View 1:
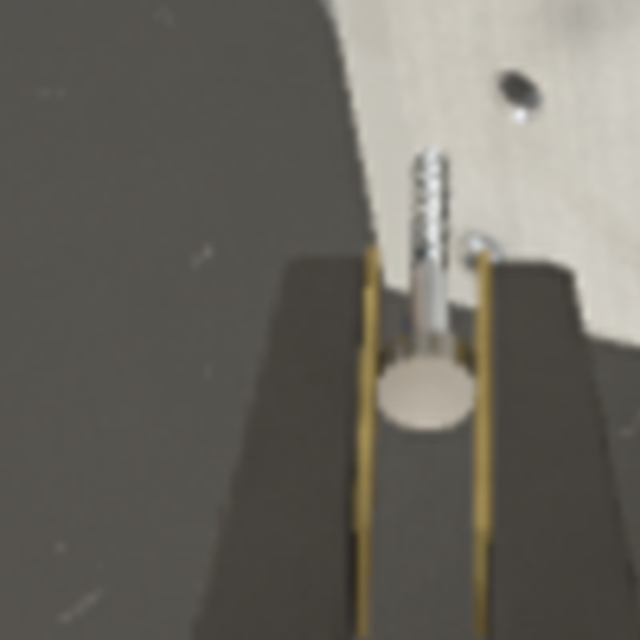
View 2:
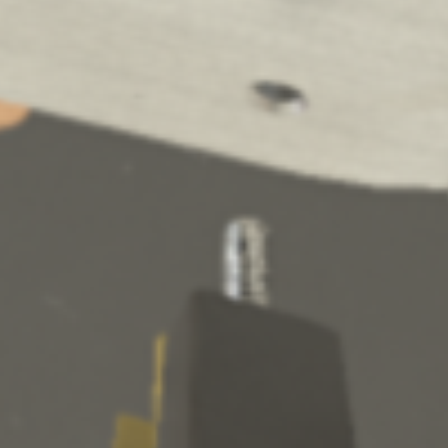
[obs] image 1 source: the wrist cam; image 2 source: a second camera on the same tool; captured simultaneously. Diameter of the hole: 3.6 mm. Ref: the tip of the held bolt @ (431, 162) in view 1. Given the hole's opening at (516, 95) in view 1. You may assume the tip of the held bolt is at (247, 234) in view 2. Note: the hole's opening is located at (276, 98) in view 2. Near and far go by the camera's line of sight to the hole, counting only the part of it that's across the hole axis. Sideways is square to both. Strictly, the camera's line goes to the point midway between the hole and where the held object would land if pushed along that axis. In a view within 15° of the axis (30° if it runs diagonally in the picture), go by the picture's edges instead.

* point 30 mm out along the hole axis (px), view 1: (325, 322)
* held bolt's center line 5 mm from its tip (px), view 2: (246, 278)
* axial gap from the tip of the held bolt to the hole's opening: 10.2 mm
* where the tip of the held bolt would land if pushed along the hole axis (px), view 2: (271, 111)
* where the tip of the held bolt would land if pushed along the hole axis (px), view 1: (492, 91)
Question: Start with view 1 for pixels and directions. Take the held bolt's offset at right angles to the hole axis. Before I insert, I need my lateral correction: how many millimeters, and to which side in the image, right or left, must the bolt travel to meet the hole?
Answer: 1.7 mm, right
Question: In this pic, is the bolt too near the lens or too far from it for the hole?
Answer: Too far
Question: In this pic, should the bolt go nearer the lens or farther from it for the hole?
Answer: Nearer
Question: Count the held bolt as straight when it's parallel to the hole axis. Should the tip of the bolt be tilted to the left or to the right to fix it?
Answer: The tip should be tilted to the right.
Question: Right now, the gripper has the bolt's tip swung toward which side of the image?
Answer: Left
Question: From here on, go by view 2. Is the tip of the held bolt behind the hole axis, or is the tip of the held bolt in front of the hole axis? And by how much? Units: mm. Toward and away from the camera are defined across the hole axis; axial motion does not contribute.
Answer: 2.2 mm behind
